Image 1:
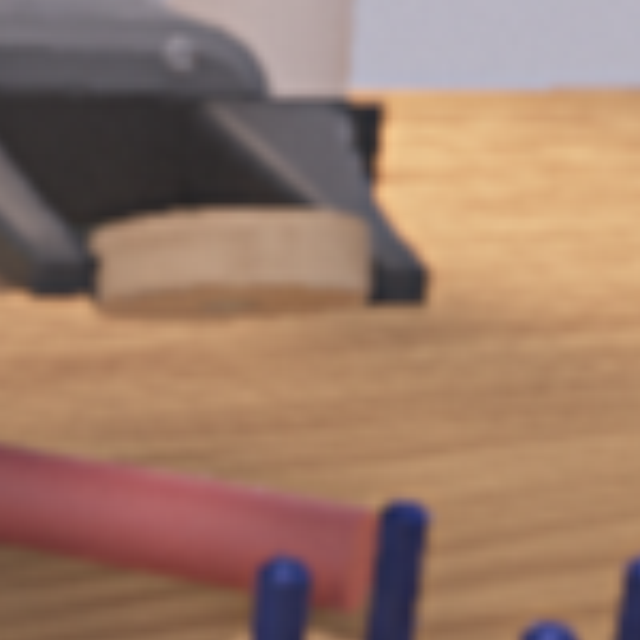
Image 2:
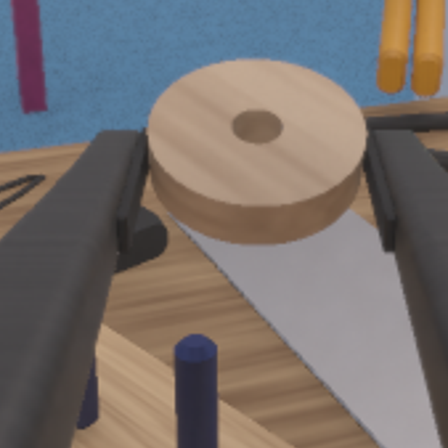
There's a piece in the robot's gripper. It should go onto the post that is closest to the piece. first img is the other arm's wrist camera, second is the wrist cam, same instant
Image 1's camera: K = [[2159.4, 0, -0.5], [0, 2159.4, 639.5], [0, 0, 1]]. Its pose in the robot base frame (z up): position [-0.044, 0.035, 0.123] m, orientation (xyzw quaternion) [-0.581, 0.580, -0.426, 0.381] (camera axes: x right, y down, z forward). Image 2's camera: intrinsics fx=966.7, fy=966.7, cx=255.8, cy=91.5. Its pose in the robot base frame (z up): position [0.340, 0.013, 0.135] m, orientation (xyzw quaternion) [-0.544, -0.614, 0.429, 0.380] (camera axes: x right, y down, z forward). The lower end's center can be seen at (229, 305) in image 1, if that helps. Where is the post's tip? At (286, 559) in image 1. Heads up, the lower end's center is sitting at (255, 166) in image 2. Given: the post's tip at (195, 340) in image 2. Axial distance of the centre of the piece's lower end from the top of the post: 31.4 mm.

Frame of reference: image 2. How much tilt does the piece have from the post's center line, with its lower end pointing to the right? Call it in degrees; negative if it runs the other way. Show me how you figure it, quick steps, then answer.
Lower end at (255, 166)
10 mm back along its center line: (257, 117)
If it were straight, that would be at (255, 105)
The difference has a component of 1.2 px to the right
At about 6.76 px/mm, that's 1.2 / 6.76 = 0.2 mm
Its tail end leans asin(0.2 / 10) = 1° that way, so its lower end points to the left
Final answer: -1

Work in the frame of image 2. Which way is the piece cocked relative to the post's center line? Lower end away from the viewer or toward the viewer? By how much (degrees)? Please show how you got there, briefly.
If it were straight, the piece would be seen about 65° from end-on
It's seen about 46° from end-on
Its tail end leans 65 - 46 = 19° toward the viewer, so its lower end points away from the viewer
Final answer: Away, 19°

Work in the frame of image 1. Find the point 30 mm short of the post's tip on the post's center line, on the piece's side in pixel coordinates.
(310, 319)

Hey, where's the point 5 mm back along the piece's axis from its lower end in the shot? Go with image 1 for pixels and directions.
(228, 262)

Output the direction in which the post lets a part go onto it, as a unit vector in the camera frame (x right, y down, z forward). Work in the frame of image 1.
[-0.05, 0.94, 0.35]

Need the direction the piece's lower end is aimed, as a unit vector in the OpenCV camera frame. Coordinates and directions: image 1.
[0.03, 1.00, 0.02]

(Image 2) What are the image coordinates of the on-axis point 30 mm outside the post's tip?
(190, 174)

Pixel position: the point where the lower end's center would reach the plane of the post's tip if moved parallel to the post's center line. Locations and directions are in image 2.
(255, 341)

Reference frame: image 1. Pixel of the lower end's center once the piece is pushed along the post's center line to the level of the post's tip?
(207, 559)

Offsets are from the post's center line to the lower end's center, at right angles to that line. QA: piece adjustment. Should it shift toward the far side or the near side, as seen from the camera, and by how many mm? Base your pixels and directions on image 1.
Far side, 2.6 mm
